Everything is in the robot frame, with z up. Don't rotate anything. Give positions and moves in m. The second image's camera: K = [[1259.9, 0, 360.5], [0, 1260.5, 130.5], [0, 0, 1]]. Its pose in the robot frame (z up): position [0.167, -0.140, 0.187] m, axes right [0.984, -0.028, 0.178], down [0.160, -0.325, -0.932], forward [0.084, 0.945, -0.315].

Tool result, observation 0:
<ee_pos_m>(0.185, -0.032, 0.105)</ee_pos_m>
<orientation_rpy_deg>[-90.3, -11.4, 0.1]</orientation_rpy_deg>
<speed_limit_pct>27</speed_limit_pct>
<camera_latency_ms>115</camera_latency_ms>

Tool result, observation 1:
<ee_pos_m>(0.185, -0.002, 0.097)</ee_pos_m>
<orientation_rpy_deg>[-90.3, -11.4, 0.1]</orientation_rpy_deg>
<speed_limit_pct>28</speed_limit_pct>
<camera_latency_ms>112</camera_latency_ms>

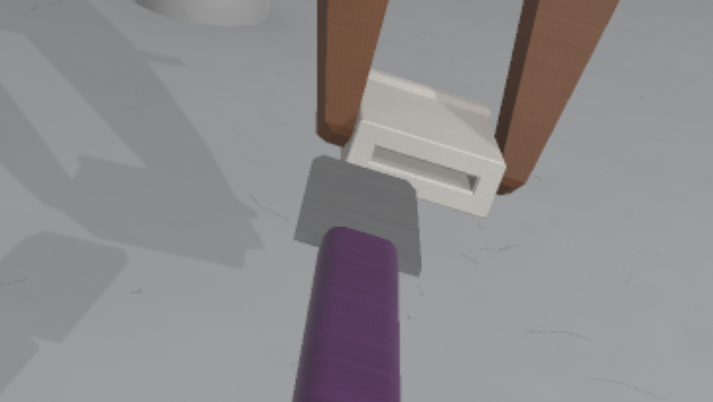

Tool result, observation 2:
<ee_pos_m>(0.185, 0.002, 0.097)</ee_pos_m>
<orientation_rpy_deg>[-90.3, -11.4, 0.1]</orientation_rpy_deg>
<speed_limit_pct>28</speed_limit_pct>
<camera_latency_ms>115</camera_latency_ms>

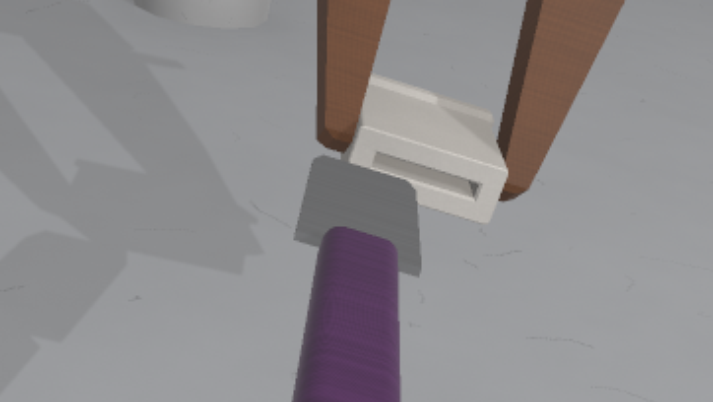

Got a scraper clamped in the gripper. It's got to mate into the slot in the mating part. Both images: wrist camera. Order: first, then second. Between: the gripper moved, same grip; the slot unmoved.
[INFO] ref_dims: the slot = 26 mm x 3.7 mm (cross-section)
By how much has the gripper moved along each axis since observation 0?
(0.000, 0.034, -0.008)
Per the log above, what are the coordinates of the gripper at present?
(0.185, 0.002, 0.097)
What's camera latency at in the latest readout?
115 ms
